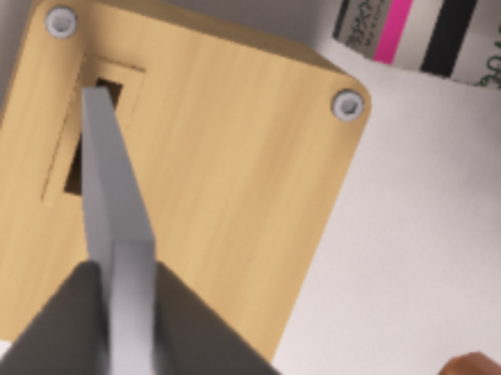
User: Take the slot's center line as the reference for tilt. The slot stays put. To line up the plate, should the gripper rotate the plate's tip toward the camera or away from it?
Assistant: Rotate the tip 2° toward the camera.
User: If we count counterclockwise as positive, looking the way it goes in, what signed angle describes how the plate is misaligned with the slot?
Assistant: 17°
